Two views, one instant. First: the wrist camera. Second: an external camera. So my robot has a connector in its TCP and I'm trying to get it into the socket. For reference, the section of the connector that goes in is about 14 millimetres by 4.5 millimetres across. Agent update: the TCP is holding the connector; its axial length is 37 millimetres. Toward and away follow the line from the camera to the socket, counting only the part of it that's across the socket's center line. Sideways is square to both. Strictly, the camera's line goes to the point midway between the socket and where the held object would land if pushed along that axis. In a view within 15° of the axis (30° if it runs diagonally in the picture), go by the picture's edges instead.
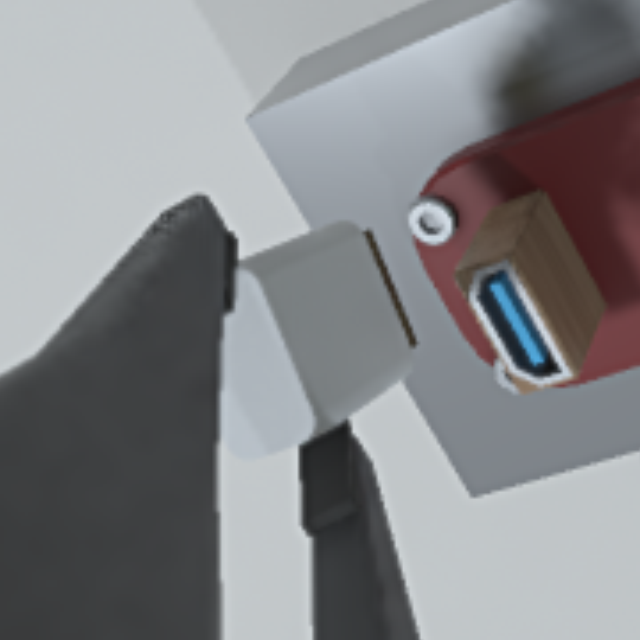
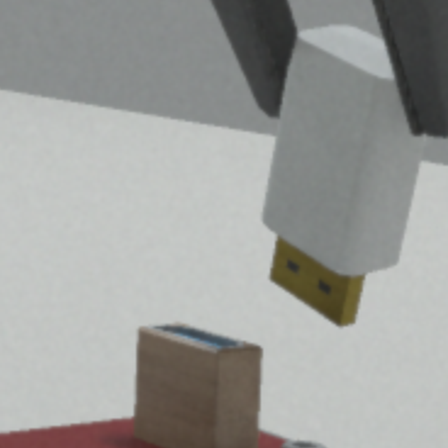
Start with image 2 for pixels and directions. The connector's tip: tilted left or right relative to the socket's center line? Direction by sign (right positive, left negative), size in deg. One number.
-6.6
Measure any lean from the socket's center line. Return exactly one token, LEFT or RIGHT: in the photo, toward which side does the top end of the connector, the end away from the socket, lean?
RIGHT
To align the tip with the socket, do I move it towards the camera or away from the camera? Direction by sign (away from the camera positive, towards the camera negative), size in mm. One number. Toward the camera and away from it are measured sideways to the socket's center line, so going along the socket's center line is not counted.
2.5
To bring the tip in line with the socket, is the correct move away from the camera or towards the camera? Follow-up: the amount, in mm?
Away, 2.5 mm
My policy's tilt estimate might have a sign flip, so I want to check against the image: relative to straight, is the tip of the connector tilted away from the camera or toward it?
The tip is tilted away from the camera.
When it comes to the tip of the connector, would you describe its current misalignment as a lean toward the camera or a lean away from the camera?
Away
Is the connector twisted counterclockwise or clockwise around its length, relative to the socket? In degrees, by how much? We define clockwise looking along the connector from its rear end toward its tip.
0.0°
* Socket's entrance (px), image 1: (515, 327)
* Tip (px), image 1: (378, 293)
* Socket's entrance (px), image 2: (198, 335)
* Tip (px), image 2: (315, 301)
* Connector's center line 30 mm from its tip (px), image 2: (356, 100)
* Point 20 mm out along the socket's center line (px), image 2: (204, 195)
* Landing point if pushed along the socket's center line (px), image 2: (313, 347)
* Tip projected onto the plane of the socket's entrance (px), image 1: (395, 264)
